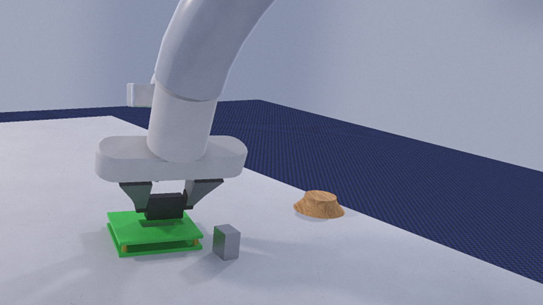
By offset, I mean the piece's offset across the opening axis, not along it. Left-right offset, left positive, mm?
-2 mm
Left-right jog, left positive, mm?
2 mm
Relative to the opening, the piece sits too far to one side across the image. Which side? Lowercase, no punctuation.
right
